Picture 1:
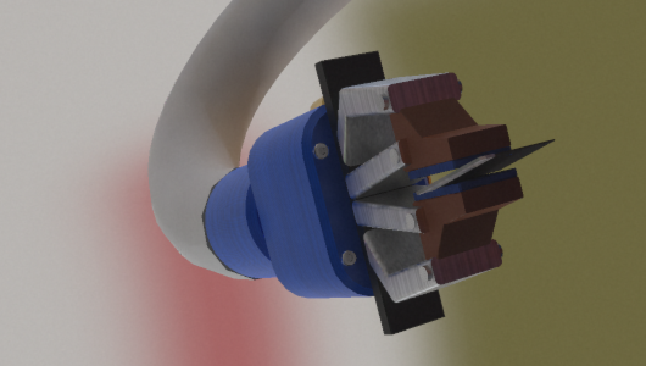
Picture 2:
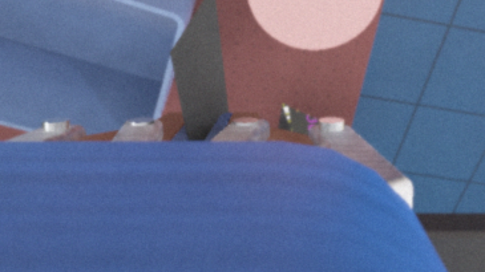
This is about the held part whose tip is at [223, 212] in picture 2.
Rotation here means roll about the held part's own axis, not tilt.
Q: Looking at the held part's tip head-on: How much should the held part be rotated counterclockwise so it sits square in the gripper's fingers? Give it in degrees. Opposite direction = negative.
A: -14
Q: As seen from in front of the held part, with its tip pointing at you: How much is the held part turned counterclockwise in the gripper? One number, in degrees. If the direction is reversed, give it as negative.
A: 14
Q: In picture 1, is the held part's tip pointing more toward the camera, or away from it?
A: Toward
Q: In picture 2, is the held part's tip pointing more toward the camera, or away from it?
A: Away
